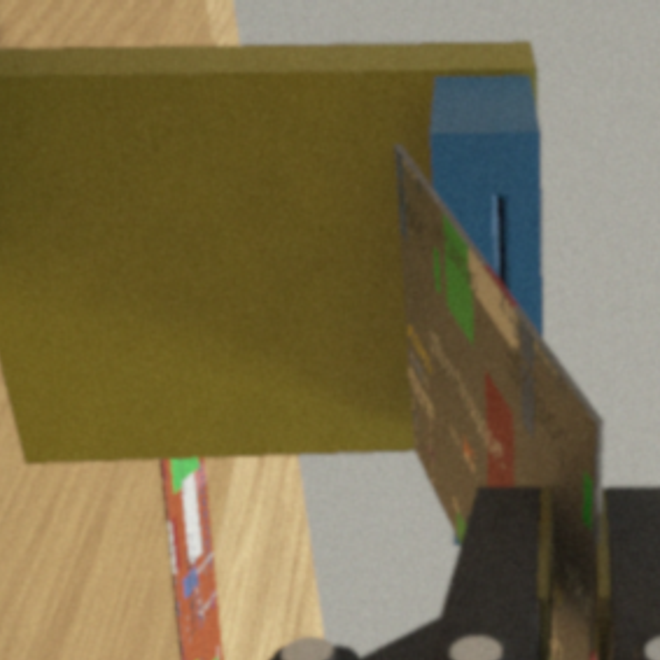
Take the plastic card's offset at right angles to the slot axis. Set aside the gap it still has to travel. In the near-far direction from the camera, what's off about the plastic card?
It's too near the camera.
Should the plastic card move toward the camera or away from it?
away
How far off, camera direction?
10.0 mm too close to the camera.
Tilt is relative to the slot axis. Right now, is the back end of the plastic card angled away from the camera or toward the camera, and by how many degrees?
Away from the camera, 4.0 degrees
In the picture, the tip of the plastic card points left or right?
left
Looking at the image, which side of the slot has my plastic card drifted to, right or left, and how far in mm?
Left, 16.4 mm
